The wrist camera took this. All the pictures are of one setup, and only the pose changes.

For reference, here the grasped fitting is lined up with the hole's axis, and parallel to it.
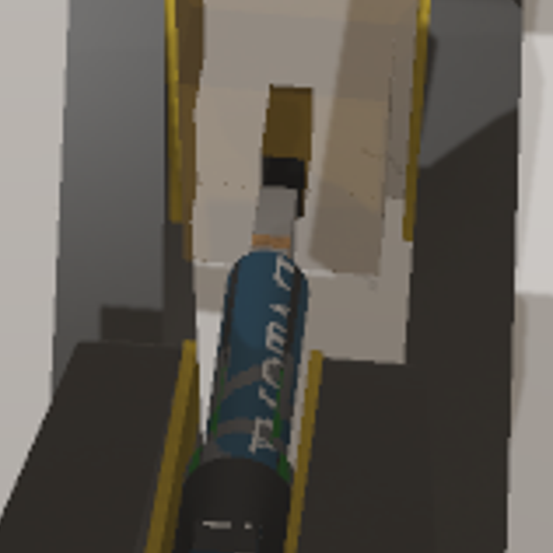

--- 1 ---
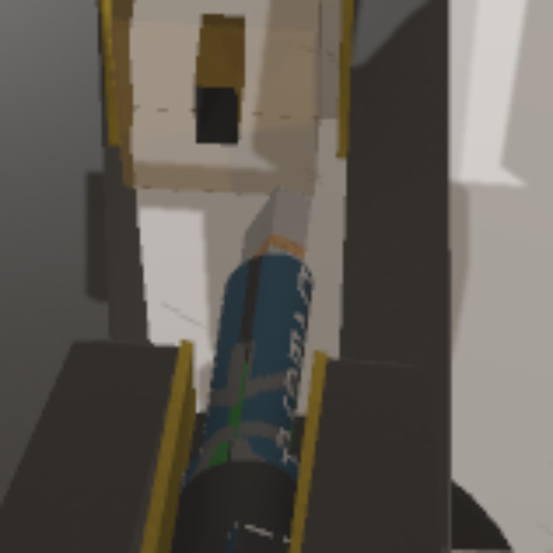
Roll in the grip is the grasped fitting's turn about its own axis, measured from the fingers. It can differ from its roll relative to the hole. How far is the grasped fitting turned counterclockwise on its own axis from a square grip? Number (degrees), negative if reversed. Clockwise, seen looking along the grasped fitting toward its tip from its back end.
-26
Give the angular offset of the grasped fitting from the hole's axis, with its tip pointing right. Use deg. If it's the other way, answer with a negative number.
2
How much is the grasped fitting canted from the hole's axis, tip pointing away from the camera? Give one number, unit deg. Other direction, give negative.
4
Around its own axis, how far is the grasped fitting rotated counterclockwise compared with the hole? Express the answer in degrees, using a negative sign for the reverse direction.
-26

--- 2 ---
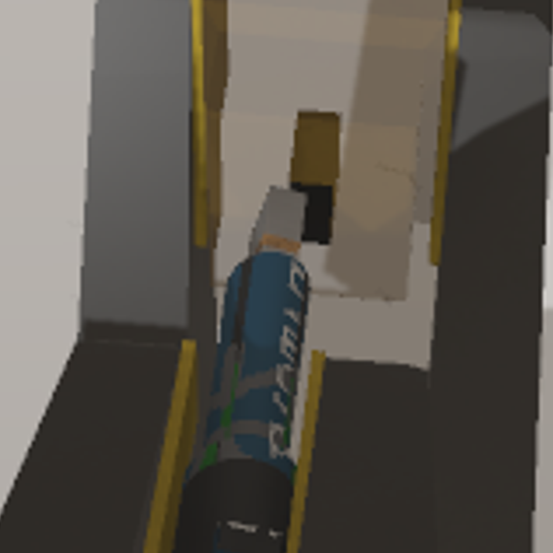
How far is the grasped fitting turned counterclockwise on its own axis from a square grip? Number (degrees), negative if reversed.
-16
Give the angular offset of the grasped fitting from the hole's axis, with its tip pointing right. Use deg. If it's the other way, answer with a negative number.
0
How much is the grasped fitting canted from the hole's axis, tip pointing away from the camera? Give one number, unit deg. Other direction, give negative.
0
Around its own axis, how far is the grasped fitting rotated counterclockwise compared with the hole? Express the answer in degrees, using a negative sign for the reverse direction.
-16

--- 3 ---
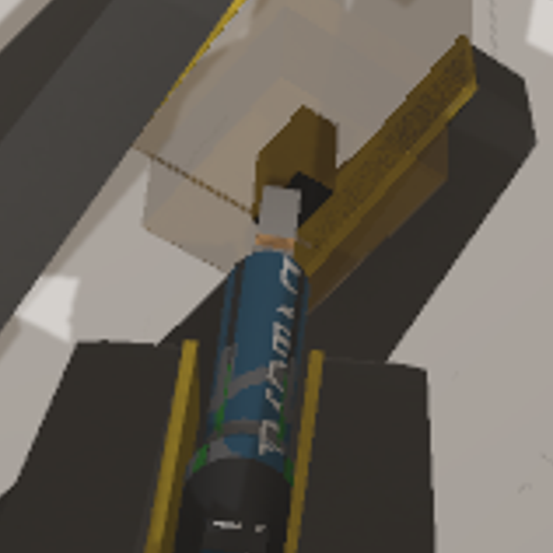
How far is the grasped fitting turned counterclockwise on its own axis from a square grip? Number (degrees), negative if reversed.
-7
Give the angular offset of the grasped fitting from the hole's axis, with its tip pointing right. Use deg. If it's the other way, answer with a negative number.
2
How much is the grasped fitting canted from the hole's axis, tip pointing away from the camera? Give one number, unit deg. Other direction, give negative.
-4
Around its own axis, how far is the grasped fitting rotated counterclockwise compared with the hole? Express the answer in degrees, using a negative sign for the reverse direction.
28

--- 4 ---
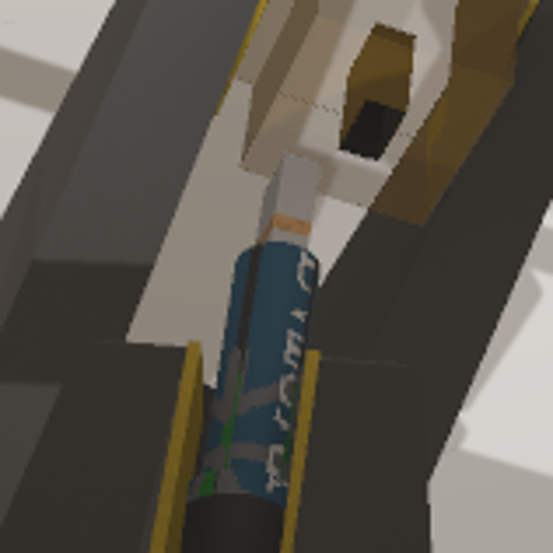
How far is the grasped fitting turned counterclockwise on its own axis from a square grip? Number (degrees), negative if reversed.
-16
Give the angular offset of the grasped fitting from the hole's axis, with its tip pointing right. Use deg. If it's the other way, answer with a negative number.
1
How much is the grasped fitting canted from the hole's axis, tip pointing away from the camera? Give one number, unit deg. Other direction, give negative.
-10
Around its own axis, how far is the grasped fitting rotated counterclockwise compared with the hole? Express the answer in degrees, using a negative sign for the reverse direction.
2

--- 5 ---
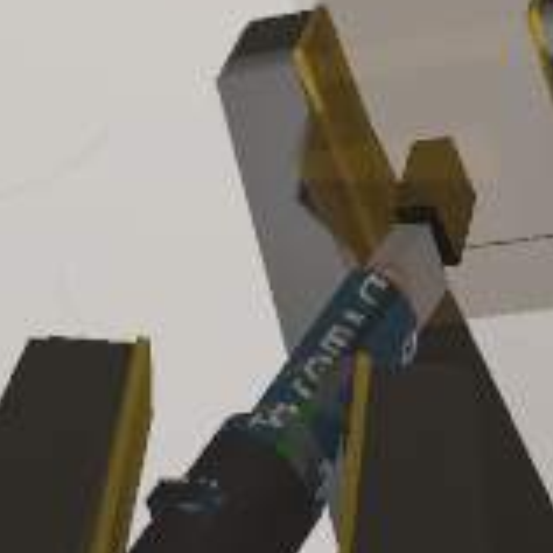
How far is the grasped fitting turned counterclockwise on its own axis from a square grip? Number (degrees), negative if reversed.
21
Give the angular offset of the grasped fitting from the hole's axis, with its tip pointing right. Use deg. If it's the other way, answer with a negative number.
14
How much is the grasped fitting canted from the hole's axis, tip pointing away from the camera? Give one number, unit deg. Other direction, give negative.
2
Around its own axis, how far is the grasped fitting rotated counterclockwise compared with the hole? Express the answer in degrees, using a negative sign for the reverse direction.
0

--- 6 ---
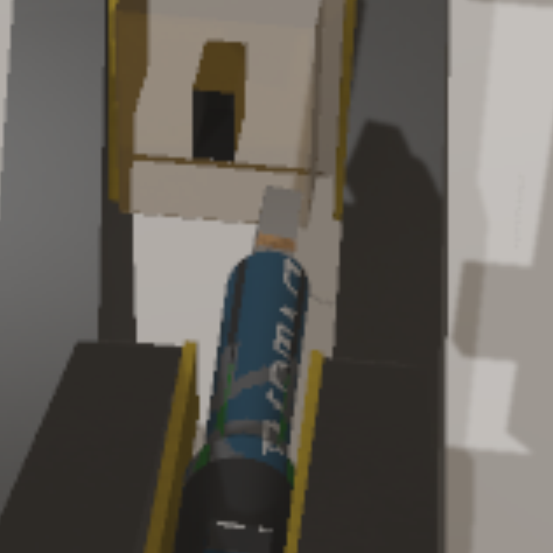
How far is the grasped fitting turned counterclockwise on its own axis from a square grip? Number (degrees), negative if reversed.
-9
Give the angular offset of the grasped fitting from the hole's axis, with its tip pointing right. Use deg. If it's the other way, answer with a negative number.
-2
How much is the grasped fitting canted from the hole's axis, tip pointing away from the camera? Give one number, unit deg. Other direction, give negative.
-11
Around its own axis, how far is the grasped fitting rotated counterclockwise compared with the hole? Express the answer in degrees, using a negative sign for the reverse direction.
-9

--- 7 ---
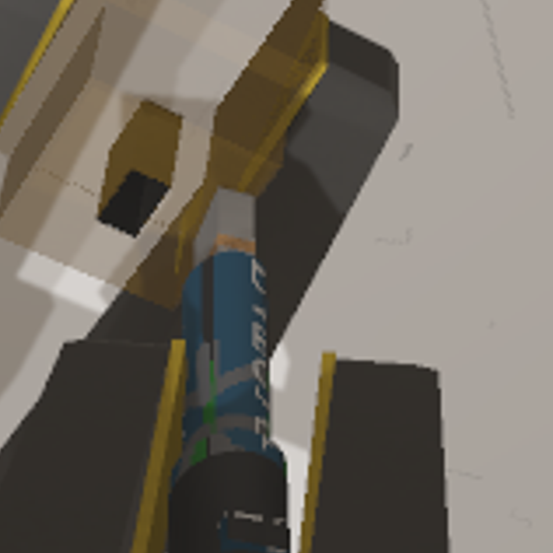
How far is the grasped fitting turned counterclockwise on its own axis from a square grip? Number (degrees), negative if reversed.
-18
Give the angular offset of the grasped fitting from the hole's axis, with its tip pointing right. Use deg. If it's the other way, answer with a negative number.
-6
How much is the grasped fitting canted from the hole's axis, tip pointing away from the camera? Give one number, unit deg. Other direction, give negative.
2
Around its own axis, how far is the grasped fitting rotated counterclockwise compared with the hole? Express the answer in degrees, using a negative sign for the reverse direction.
9
